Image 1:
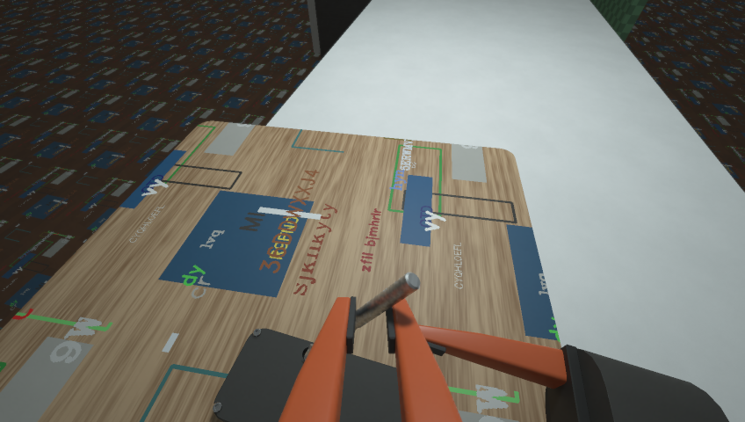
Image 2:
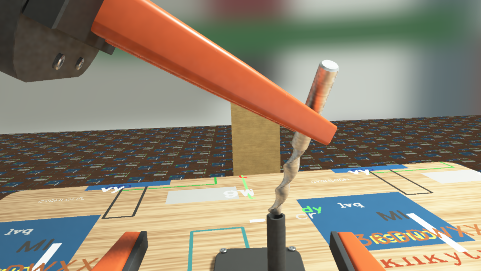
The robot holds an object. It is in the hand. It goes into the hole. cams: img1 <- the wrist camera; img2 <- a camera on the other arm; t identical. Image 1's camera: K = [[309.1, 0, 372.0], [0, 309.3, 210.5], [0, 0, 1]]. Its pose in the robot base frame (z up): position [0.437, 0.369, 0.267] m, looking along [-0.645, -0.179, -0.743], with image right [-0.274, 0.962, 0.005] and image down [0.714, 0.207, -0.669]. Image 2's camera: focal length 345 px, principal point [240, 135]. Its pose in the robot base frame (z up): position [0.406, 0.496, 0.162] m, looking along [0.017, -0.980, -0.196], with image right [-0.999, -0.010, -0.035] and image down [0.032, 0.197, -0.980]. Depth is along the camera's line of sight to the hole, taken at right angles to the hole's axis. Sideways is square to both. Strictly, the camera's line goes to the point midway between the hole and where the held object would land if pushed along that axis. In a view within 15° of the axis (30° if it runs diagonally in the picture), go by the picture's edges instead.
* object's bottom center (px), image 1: [308, 354]
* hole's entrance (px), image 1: [308, 353]
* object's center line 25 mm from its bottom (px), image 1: [329, 339]
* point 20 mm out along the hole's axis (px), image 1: [303, 341]
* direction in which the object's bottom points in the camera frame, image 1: [-0.56, 0.58, 0.59]
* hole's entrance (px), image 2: [275, 215]
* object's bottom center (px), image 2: [274, 211]
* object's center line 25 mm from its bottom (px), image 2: [285, 183]
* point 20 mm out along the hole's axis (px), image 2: [275, 181]
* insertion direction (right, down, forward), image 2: [0.04, 0.98, 0.20]
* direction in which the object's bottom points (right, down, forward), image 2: [-0.15, 0.72, 0.68]
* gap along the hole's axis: 3 mm
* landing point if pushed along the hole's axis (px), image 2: [274, 216]
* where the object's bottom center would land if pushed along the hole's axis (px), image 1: [308, 355]
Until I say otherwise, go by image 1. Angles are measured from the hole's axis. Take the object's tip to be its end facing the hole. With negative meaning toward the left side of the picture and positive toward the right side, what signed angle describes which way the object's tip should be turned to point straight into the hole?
+29°
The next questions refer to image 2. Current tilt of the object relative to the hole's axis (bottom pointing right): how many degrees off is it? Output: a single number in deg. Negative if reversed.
-13
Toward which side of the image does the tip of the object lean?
Left
